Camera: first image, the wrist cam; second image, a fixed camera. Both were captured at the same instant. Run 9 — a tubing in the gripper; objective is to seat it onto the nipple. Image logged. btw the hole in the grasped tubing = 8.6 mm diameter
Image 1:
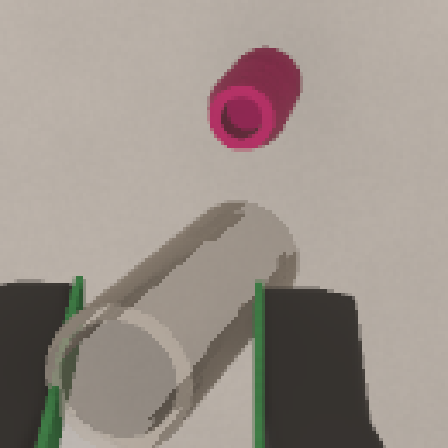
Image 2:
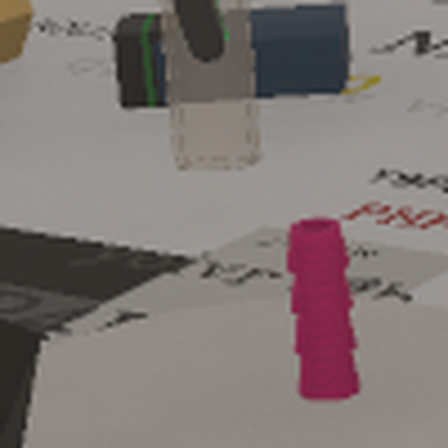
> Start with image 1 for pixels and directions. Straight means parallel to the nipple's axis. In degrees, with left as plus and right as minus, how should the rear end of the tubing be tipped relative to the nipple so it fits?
-8°

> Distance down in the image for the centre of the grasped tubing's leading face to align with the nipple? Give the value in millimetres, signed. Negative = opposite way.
-11

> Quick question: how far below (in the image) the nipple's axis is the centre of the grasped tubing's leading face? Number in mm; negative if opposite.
11

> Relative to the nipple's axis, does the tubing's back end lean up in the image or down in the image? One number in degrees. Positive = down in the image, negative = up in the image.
-1
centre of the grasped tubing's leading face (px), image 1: [241, 257]
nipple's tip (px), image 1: [241, 118]
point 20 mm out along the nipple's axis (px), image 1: [212, 159]
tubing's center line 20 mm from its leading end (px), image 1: [178, 319]
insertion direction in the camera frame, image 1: [0.14, -0.26, 0.96]
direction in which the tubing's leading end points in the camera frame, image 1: [0.26, -0.24, 0.93]
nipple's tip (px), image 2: [314, 225]
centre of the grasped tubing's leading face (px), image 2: [218, 163]
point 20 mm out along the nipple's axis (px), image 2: [300, 74]
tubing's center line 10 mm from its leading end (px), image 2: [211, 84]
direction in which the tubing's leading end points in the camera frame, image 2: [0.07, 0.98, 0.18]
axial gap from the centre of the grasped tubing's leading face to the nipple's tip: 10 mm
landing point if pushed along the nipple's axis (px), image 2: [225, 237]
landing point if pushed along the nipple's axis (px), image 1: [253, 231]

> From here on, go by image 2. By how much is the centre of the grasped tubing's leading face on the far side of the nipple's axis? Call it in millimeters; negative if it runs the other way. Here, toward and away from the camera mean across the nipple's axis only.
-1

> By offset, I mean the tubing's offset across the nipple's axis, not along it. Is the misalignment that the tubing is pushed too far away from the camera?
No

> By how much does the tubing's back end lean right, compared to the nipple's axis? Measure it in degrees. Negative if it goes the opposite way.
1
